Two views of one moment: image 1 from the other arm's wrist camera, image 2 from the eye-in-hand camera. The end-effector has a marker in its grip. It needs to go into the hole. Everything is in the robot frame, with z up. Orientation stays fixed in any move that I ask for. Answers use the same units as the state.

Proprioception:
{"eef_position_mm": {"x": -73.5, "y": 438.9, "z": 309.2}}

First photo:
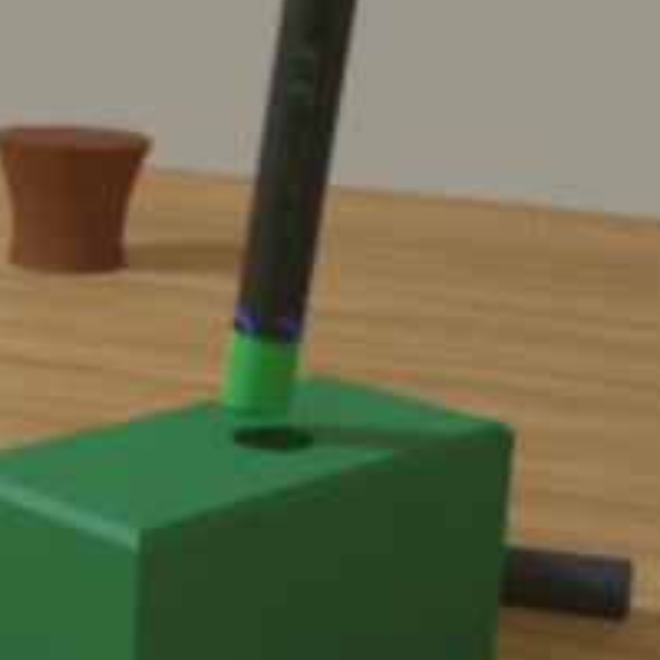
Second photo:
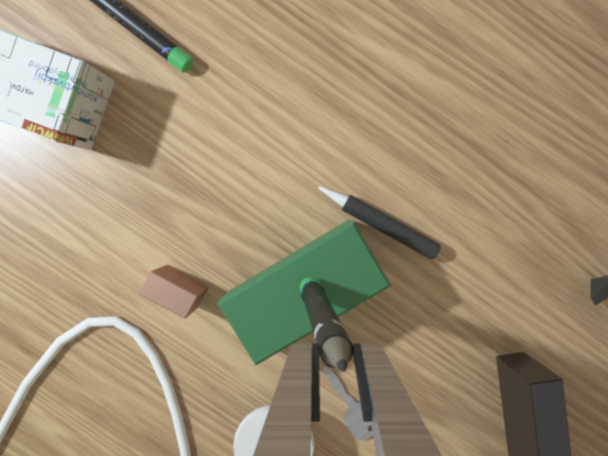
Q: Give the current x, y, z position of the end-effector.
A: {"x": -73.5, "y": 438.9, "z": 309.2}

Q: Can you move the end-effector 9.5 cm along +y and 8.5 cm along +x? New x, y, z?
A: {"x": 11.5, "y": 533.9, "z": 309.2}
